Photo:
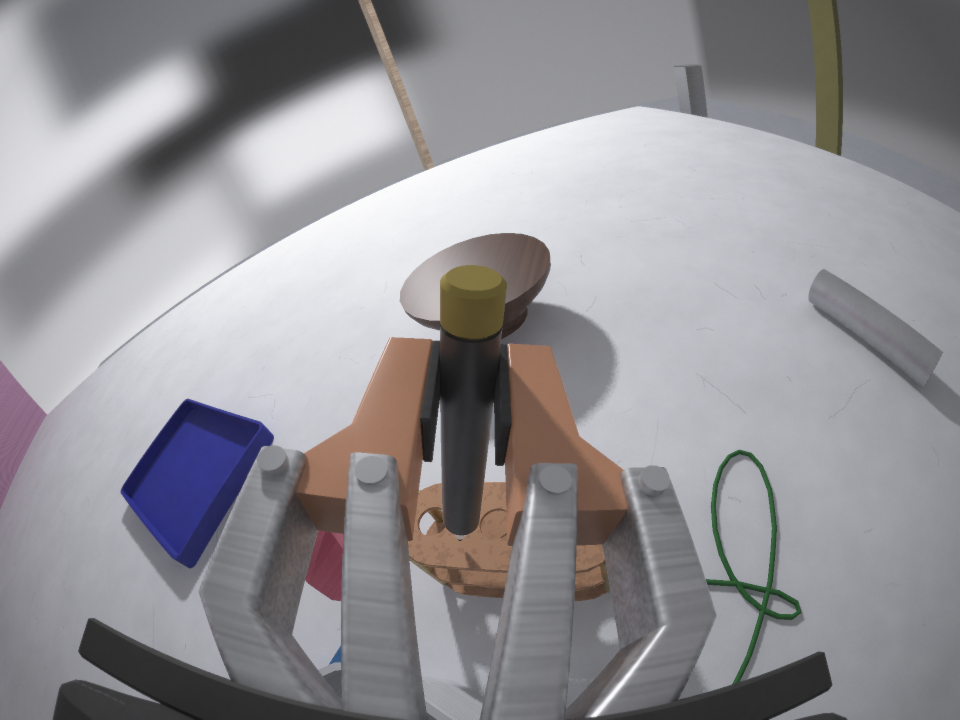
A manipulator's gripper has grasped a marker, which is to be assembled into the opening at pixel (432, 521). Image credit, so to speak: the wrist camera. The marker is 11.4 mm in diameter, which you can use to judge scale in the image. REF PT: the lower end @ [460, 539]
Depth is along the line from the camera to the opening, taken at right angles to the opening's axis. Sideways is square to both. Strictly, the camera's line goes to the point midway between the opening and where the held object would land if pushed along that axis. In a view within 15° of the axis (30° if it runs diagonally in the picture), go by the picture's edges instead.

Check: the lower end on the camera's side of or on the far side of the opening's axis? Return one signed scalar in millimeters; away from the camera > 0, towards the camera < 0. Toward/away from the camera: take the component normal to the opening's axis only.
-15.1
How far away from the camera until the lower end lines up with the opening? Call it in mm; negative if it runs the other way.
15.1
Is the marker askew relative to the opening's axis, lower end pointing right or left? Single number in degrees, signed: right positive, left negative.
-17
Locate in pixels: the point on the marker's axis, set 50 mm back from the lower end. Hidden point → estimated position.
[464, 451]
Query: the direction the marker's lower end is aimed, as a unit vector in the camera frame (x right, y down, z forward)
[-0.07, 0.76, 0.64]
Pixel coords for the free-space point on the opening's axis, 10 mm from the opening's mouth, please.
[421, 509]
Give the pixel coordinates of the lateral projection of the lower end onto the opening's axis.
[429, 518]
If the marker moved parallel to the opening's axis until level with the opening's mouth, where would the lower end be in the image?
[462, 542]
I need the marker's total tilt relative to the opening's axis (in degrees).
20°
